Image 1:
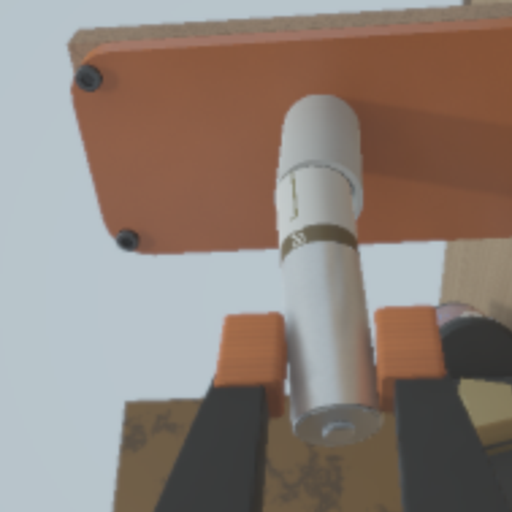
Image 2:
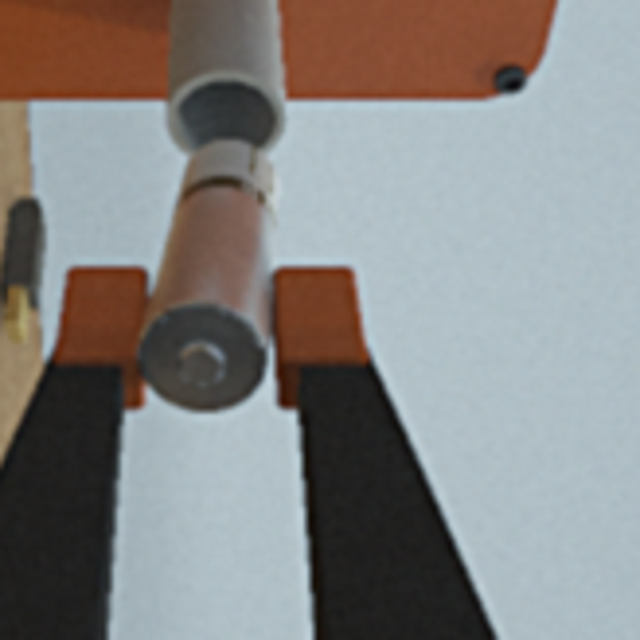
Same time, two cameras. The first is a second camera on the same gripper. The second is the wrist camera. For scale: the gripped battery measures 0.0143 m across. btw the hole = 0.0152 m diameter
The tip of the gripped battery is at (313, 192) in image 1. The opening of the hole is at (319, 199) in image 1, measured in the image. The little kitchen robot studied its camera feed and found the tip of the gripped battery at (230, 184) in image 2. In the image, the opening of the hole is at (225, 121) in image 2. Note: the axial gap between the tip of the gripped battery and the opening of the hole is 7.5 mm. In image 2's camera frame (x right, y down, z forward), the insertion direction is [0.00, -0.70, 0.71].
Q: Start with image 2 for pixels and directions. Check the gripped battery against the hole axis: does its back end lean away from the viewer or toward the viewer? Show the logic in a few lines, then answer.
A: If it were straight, the gripped battery would be seen about 41° from end-on
It's seen about 23° from end-on
Its back end leans 41 - 23 = 18° toward the viewer, so its tip points away from the viewer
=> toward
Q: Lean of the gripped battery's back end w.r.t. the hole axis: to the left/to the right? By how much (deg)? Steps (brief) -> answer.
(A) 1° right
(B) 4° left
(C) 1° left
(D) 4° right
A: Tip at (230, 184)
50 mm back along its center line: (202, 360)
If it were straight, that would be at (235, 468)
The difference has a component of 30.3 px to the left
At about 8.95 px/mm, that's 30.3 / 8.95 = 3.4 mm
Its back end leans asin(3.4 / 50) = 4° that way, so its tip points to the right
=> B
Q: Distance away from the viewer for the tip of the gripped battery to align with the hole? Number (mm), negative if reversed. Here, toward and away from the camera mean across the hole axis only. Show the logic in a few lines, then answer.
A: Image 2: tip at (230, 184), hole at (225, 121)
Image 1: tip at (313, 192), hole at (319, 199)
Let g be the gap along the axis, d the offset away from image 2's camera, and s the offset to the right in image 2
s ≈ 0.5 mm
In image 2 it looks 9.2 mm out along the axis: 0.61 g + 0.79 d = 9.2
In image 1 it looks -1.4 mm out along the axis: 0.48 g - 0.87 d + 0.11 s = -1.4
Solving: g = 7.5 mm, d = 5.8 mm
=> -5.8
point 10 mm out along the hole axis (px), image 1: (318, 224)
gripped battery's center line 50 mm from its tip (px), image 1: (338, 427)
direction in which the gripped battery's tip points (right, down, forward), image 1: [-0.09, -0.81, 0.58]
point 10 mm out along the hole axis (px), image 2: (226, 164)
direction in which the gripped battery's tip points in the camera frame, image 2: [0.08, -0.44, 0.90]
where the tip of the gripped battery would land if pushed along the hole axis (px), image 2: (229, 151)
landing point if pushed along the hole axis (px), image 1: (314, 173)
